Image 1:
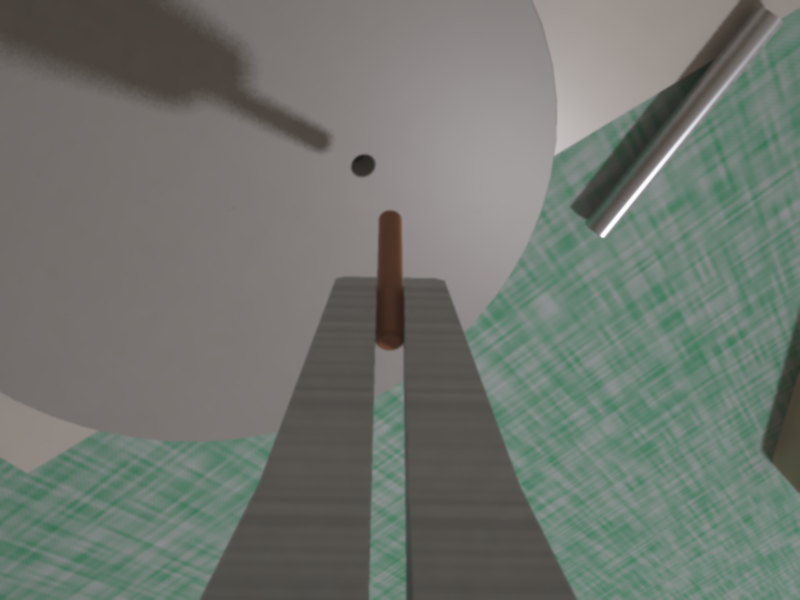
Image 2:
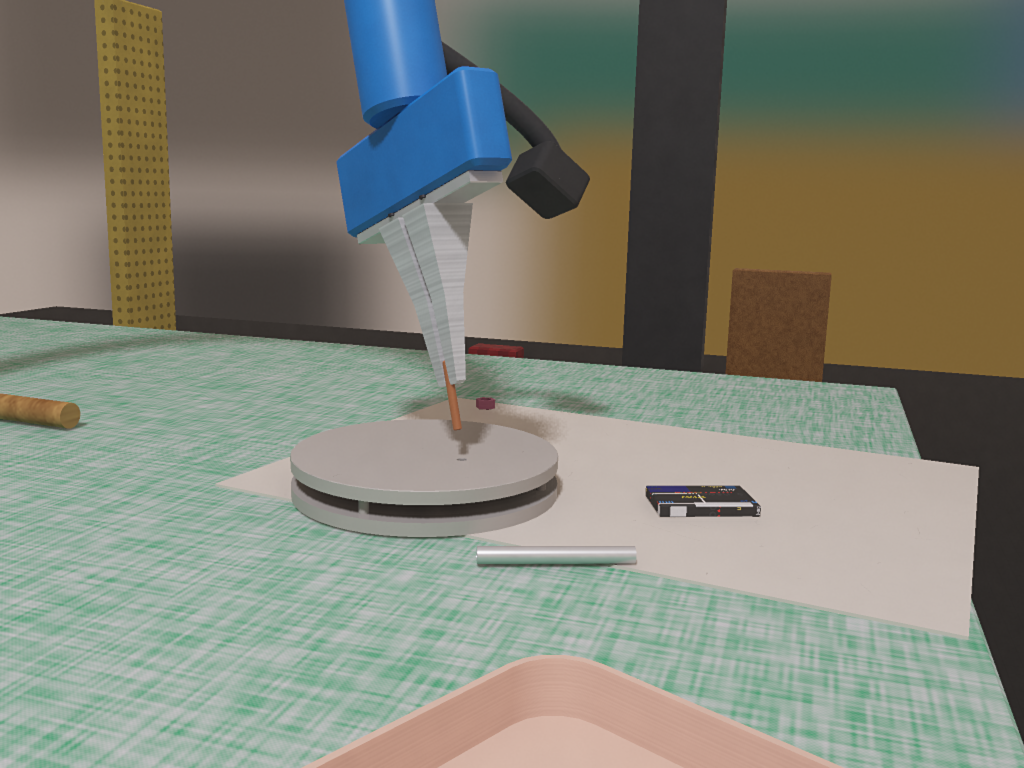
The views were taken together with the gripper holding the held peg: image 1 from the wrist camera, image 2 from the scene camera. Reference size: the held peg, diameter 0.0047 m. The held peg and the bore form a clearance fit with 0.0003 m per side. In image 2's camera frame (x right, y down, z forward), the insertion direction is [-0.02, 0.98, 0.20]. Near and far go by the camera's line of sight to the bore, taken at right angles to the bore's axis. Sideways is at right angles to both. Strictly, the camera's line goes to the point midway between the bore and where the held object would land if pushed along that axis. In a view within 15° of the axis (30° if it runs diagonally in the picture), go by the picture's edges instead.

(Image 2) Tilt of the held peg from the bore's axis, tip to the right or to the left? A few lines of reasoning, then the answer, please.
Tip at [457, 430]
20 mm back along its center line: [451, 392]
If it were straight, that would be at [458, 392]
The difference has a component of 6.7 px to the left
At about 1.92 px/mm, that's 6.7 / 1.92 = 3.5 mm
Its back end leans asin(3.5 / 20) = 10° that way, so its tip points to the right
=> right
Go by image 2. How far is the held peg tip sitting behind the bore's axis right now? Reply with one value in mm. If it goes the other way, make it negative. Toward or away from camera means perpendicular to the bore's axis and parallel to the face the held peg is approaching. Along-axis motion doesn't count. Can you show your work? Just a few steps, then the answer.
Image 2: tip at [457, 430], bore at [461, 459]
Image 1: tip at [390, 218], bore at [363, 165]
Let g be the gap along the axis, d the offset away from image 2's camera, and s the offset to the right in image 2
s ≈ -2.3 mm
In image 2 it looks 15.2 mm out along the axis: 0.96 g + 0.28 d = 15.2
In image 1 it looks 11.8 mm out along the axis: 0.53 g - 0.73 d - 0.43 s = 11.8
Solving: g = 16.6 mm, d = -2.7 mm
=> -2.7
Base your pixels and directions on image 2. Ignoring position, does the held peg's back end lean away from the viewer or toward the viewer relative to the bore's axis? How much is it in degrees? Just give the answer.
away, 14°
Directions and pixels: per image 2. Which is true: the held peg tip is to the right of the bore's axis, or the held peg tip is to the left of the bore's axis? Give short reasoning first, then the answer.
Tip at [457, 430], bore at [461, 459]
Gap along the axis ≈ 16.6 mm
Pushed straight in, it lands at [457, 460]
Its miss has a component of 4.4 px to the left
Scale that way ≈ 1.9 px/mm
Offset = 4.4 / 1.9 = 2.3 mm
=> left
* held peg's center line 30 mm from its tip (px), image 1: [389, 315]
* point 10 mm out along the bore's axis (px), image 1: [376, 188]
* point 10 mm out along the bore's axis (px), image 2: [462, 441]
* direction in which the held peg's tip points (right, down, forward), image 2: [0.16, 0.99, -0.04]
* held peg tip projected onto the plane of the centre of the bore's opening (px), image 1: [367, 179]
